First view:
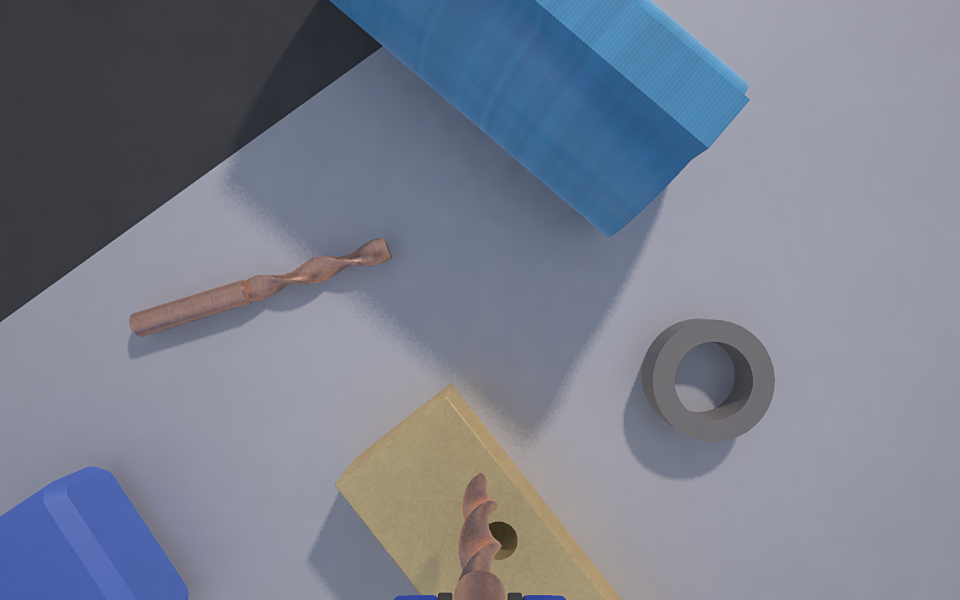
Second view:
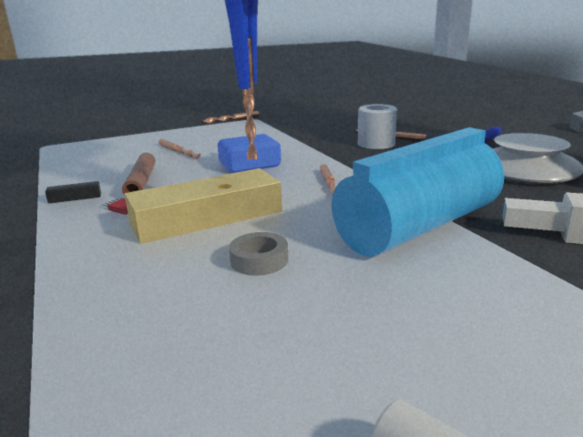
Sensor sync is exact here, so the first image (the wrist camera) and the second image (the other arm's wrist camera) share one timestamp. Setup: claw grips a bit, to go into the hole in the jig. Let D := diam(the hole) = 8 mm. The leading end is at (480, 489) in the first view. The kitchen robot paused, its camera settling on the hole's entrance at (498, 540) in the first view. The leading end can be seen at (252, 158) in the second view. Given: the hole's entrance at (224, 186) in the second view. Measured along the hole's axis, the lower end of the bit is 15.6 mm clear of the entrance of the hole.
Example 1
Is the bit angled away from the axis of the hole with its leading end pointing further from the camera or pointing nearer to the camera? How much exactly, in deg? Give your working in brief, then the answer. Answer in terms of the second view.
If it were straight, the bit would be seen about 73° from end-on
It's seen about 73° from end-on
Its tail end leans 73 - 73 = 0°
So: 0°
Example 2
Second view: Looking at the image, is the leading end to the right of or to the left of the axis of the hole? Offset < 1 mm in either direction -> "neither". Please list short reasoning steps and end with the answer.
Leading end at (252, 158), hole at (224, 186)
Gap along the axis ≈ 15.6 mm
Pushed straight in, it lands at (254, 185)
Its miss has a component of 29.6 px to the right
Scale that way ≈ 1.79 px/mm
Offset = 29.6 / 1.79 = 16.5 mm
So: Right
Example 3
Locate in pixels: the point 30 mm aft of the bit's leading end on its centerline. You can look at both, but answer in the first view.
(480, 574)
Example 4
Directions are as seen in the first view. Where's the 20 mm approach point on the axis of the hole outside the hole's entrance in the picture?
(502, 592)
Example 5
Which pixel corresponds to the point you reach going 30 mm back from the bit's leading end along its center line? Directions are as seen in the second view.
(248, 103)
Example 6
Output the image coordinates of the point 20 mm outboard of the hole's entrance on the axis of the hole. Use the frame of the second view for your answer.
(221, 152)
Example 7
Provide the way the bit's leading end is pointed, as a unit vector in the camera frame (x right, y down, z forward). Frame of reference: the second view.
[0.03, 0.91, 0.41]
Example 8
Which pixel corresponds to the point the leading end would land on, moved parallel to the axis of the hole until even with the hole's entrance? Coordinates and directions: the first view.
(480, 463)
